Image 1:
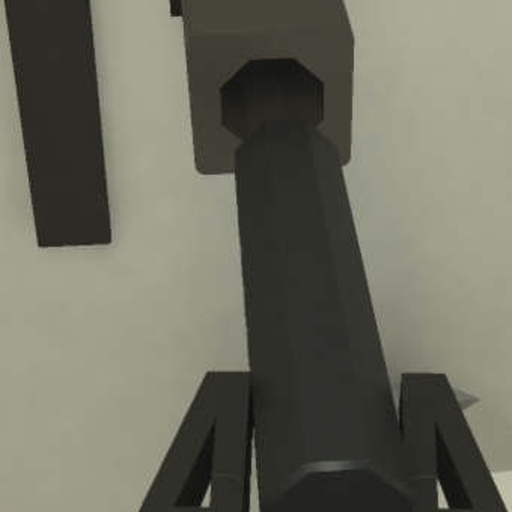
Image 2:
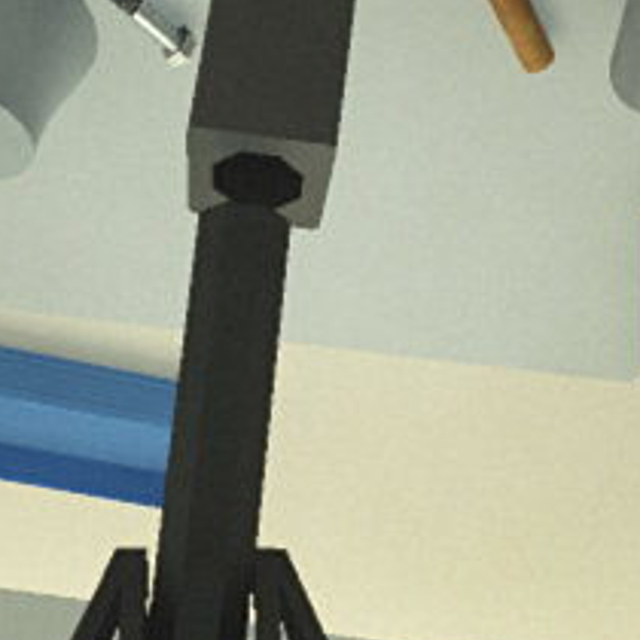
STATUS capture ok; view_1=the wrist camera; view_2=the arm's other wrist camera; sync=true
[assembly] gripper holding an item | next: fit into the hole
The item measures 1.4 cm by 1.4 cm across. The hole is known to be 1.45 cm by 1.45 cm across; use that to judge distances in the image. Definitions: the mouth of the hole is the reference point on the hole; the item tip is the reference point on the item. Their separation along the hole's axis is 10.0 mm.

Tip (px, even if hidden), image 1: [285, 165]
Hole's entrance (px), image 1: [272, 104]
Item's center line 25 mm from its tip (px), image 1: [299, 261]
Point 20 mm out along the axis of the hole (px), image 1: [287, 185]
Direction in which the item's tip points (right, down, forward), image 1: [-0.11, -0.54, 0.83]
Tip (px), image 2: [244, 222]
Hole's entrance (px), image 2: [257, 182]
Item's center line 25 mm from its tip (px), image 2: [226, 379]
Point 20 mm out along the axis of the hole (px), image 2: [240, 293]
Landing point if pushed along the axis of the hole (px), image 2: [253, 166]
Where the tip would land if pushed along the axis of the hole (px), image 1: [278, 126]

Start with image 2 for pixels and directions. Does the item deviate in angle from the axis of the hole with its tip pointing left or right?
Left

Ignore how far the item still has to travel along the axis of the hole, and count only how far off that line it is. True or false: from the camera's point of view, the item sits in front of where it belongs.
True

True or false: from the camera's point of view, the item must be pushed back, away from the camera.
True

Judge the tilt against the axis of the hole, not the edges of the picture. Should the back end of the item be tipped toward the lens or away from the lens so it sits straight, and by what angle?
Toward the lens, 7°

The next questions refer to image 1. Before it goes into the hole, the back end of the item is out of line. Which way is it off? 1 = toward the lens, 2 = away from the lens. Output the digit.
1

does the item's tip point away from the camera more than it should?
yes

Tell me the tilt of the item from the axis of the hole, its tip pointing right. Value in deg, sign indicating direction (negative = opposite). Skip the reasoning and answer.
1

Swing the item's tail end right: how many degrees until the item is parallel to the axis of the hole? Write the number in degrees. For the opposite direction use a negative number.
1
